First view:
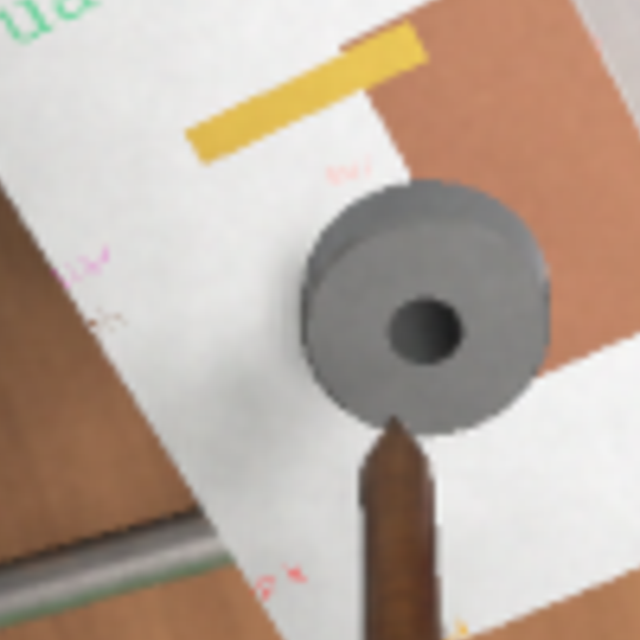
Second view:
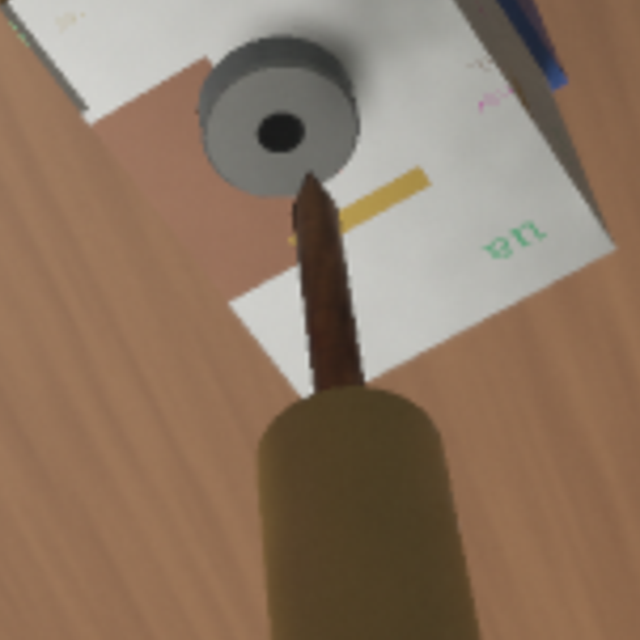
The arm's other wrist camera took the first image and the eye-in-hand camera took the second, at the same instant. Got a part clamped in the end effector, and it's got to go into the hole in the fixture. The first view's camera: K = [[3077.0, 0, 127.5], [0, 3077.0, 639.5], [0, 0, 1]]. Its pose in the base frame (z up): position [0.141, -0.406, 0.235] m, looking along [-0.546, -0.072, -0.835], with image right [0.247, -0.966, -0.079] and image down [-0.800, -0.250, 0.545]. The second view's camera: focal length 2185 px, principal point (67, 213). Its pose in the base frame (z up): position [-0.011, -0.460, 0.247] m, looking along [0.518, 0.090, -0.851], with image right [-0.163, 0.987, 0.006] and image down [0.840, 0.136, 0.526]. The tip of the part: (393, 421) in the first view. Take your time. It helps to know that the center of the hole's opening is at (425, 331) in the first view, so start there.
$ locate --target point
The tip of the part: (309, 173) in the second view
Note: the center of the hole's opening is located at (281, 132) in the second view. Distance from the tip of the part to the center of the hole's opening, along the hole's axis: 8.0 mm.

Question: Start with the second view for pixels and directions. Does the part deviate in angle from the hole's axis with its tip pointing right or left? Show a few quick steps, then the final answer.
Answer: Tip at (309, 173)
30 mm back along its center line: (343, 419)
If it were straight, that would be at (355, 408)
The difference has a component of 13.4 px left
At about 15.4 px/mm, that's 13.4 / 15.4 = 0.9 mm
Its rear end leans asin(0.9 / 30) = 2° that way, so its tip points right
Answer: right
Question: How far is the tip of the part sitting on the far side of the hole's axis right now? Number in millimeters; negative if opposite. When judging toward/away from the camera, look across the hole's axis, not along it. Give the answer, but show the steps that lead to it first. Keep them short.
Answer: The second view: tip at (309, 173), hole at (281, 132)
The first view: tip at (393, 421), hole at (425, 331)
Let g be the gap along the axis, d the offset away from the second view's camera, and s the offset to the right in the second view
s ≈ 1.6 mm
In the second view it looks 3.5 mm out along the axis: 0.5 g + 0.86 d - 0.01 s = 3.5
In the first view it looks 4.3 mm out along the axis: 0.46 g - 0.89 d + 0.06 s = 4.3
Solving: g = 8.0 mm, d = -0.6 mm
Answer: -0.6
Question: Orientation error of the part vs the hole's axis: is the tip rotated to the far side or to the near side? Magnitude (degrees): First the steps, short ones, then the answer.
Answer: If it were straight, the part would be seen about 31° from end-on
It's seen about 33° from end-on
Its rear end leans 33 - 31 = 2° to the far side, so its tip points to the near side
Answer: 2° to the near side
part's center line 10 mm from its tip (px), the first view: (398, 521)
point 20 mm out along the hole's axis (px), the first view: (426, 534)
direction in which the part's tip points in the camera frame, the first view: [0.05, -0.52, 0.85]
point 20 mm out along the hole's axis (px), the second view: (305, 269)
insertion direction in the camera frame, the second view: [-0.01, -0.53, 0.85]
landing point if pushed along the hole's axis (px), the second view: (299, 122)
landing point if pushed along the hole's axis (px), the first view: (394, 345)
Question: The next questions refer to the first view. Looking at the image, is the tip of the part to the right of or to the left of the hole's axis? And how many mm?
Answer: 1.5 mm left
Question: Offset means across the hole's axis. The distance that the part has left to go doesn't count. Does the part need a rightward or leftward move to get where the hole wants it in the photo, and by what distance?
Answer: Rightward, 1.5 mm
